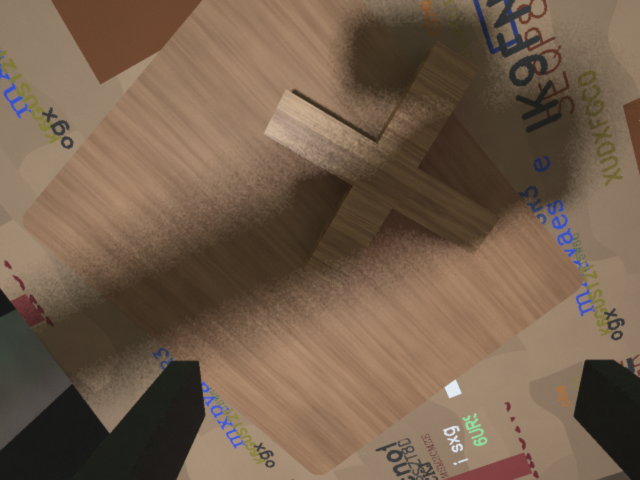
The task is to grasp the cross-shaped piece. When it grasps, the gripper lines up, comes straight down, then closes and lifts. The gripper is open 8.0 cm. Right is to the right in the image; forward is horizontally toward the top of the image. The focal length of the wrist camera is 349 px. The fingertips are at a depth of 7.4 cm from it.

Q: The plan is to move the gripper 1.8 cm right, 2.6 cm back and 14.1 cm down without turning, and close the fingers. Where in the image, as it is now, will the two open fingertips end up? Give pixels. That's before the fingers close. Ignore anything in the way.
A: [312, 274] and [441, 273]

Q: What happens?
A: A finger hits the cross-shaped piece on the way in.
